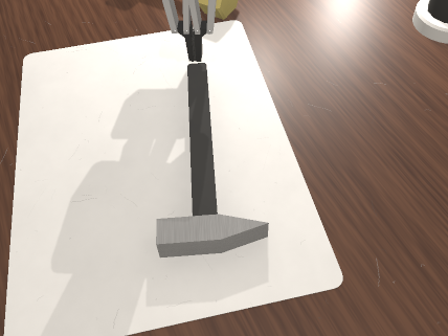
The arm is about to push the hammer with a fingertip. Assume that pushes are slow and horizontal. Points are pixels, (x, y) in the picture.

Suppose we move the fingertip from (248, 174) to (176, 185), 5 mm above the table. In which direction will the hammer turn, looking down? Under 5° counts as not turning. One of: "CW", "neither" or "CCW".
CCW
